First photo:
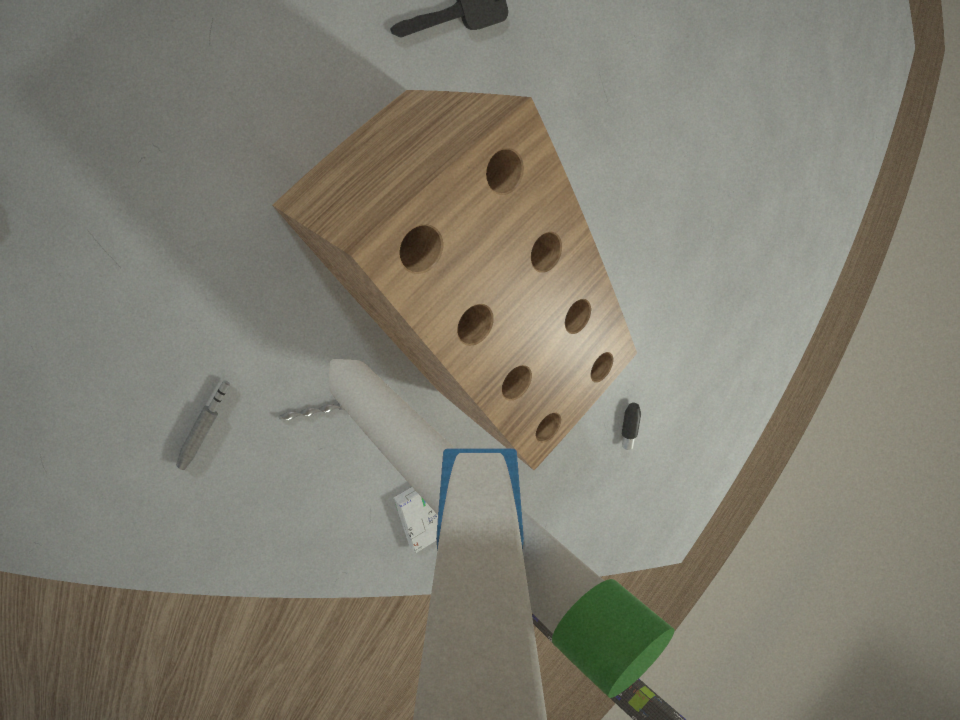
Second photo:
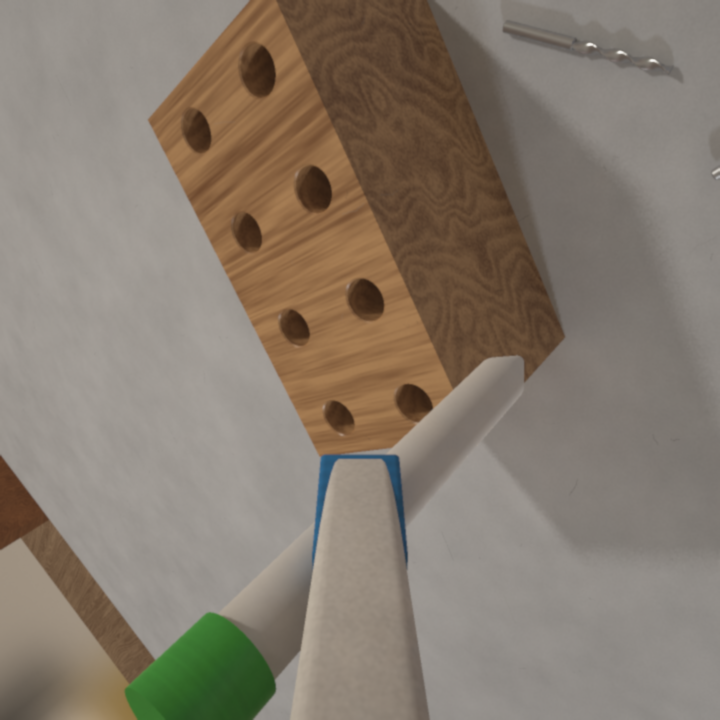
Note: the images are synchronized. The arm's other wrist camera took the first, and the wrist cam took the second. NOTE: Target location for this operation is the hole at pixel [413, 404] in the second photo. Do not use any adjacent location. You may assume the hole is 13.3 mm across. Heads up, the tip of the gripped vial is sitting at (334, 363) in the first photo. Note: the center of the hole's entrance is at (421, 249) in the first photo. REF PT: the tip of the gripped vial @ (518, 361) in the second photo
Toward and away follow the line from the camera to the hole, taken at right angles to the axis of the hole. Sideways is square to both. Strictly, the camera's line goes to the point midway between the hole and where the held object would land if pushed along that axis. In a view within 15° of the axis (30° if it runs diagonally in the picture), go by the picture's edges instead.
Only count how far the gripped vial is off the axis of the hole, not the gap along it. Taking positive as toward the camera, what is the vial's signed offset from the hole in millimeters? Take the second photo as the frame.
+38 mm
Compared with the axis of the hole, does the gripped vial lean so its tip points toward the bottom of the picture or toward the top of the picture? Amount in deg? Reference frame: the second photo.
0°
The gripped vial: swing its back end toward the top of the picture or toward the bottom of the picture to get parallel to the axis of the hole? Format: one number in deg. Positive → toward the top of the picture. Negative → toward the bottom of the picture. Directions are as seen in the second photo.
0
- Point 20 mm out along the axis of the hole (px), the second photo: (374, 438)
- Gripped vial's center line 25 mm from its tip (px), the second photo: (472, 408)
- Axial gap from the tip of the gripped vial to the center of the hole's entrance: 0 mm
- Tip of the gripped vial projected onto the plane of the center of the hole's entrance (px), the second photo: (518, 360)
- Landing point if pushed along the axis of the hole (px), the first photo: (334, 363)
